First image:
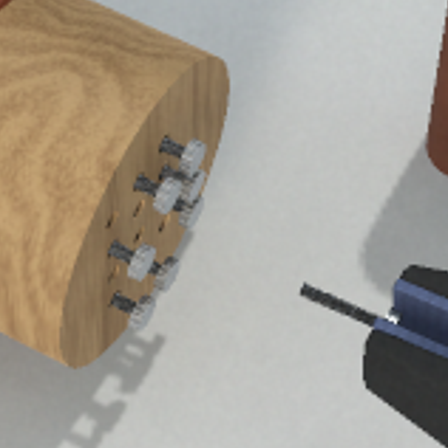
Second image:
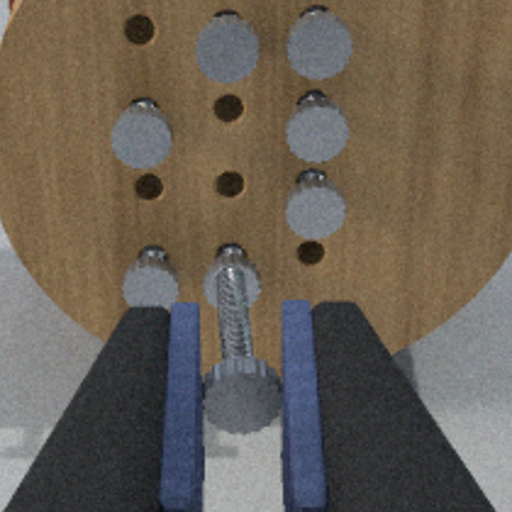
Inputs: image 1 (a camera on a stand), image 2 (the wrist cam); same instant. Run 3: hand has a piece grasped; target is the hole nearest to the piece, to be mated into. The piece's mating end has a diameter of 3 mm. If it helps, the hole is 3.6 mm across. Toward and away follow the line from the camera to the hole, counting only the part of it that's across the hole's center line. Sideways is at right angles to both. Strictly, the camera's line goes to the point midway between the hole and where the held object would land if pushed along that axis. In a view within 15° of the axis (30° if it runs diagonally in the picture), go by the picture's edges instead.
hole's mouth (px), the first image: (138, 209)
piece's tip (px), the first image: (301, 288)
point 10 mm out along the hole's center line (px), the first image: (181, 229)
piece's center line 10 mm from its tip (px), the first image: (347, 309)
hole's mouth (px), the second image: (228, 109)
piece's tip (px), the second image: (229, 276)
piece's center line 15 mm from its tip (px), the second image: (238, 367)
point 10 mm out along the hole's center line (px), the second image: (228, 146)
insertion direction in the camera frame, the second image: [0.07, -0.62, 0.78]
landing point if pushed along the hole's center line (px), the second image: (229, 116)
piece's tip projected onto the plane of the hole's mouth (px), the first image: (139, 211)
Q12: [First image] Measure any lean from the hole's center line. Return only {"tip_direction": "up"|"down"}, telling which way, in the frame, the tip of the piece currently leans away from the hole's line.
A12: {"tip_direction": "down"}
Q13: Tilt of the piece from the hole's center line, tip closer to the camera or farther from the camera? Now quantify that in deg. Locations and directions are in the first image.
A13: 3° closer
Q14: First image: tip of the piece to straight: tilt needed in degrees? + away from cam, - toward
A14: +3°
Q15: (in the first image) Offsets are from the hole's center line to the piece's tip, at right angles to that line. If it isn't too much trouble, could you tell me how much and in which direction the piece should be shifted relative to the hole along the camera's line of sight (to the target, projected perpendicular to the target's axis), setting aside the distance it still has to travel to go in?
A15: 0.8 mm toward the camera
